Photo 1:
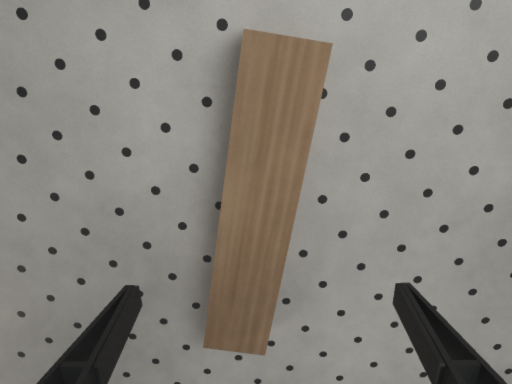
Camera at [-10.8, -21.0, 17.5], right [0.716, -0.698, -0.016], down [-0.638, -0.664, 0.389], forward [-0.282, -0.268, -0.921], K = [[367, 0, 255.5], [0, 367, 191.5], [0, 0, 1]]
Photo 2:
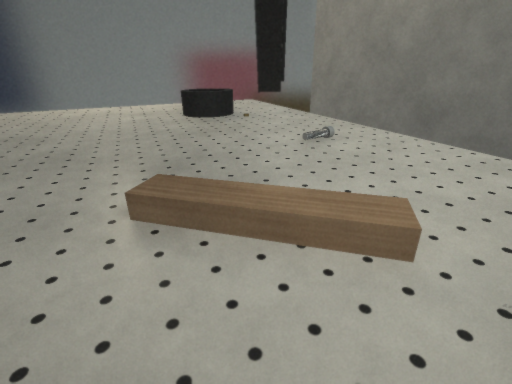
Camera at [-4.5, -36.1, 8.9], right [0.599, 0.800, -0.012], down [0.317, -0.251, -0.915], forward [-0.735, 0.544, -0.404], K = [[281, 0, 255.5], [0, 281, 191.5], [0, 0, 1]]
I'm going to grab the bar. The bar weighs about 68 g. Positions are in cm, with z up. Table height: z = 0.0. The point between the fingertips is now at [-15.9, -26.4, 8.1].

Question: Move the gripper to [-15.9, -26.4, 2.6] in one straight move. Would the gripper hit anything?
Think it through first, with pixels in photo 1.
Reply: Path of the gripper's tip: [266, 294] to [265, 214]
Height above the table: 8.1 cm to 2.6 cm
Nothing is in the way.
Answer: No

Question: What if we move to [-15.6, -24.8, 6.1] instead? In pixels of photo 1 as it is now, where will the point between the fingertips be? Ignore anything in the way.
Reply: [238, 226]

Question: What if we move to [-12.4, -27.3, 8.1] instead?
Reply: [372, 246]

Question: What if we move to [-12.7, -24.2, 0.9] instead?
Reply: [282, 123]

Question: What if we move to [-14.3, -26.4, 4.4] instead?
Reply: [294, 210]

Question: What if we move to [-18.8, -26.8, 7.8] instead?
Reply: [212, 340]

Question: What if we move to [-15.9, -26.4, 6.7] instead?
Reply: [265, 268]

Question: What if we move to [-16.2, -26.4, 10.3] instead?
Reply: [256, 356]

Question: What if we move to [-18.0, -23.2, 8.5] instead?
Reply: [140, 276]
